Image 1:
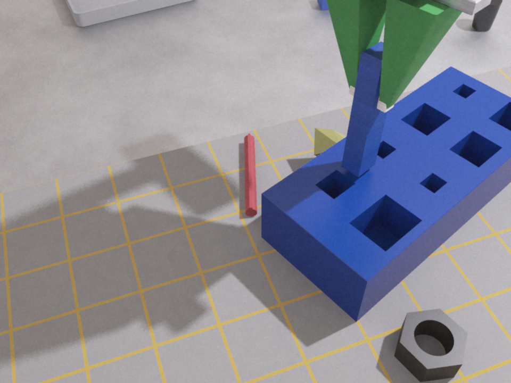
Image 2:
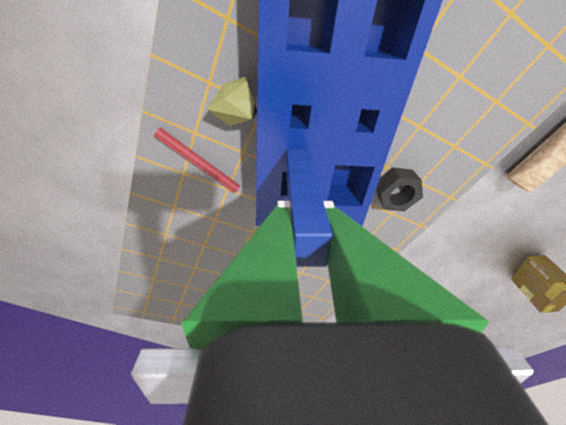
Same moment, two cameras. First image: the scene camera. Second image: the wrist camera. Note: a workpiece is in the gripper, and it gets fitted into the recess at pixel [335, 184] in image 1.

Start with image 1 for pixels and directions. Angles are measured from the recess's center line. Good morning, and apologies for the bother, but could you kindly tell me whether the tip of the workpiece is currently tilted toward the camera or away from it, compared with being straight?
Toward
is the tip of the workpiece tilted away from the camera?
no
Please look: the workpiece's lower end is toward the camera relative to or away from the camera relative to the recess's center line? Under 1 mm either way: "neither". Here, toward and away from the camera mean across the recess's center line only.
Away
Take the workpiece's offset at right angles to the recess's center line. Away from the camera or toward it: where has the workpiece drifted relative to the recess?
Away from it
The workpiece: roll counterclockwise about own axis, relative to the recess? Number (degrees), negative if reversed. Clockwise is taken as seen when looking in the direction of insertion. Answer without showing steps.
3
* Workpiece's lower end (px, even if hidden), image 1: (358, 166)
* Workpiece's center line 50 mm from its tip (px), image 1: (372, 97)
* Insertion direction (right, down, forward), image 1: [0.01, 0.66, 0.75]
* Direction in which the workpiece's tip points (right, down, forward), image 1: [-0.02, 0.71, 0.70]
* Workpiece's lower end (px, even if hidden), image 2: (297, 161)
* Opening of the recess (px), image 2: (292, 184)
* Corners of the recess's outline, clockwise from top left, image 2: (282, 171), (306, 172), (302, 196), (280, 195)
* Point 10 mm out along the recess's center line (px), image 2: (293, 193)
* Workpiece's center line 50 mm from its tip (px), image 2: (304, 208)
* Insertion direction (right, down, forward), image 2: [-0.04, -0.62, 0.78]
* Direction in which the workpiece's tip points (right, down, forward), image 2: [-0.02, -0.57, 0.82]
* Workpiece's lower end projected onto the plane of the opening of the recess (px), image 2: (297, 159)
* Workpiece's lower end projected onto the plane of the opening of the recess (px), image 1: (357, 170)
